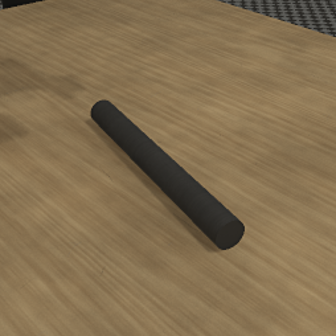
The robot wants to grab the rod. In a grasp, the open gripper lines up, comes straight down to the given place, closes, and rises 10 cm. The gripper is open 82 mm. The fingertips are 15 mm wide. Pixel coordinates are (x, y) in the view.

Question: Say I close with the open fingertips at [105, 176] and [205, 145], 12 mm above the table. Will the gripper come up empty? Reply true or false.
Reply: false
